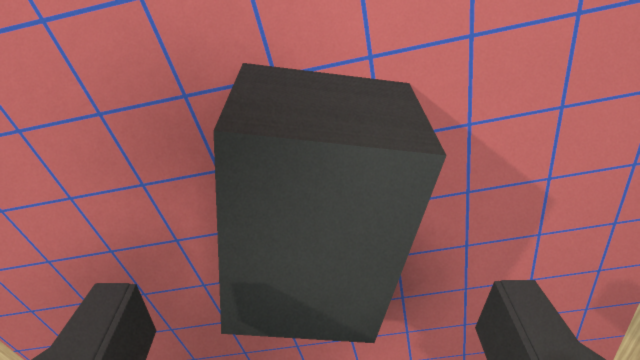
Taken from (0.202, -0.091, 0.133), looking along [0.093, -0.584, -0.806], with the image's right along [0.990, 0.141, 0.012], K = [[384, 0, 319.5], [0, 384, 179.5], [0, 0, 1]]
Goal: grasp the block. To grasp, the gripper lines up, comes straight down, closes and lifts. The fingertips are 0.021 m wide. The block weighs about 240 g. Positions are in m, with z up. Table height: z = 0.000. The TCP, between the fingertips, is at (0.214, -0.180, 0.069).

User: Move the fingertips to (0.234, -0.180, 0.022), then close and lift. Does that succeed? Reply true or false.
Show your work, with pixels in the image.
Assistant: Open fingertips: (246, 205) and (489, 203)
Their height above the table: 0.022 m
Way in: a finger hits the block at (225, 234).
Answer: false

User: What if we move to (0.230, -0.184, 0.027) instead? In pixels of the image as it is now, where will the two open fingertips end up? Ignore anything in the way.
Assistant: (233, 219) and (480, 218)

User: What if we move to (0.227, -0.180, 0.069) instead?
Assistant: (196, 311) and (527, 308)
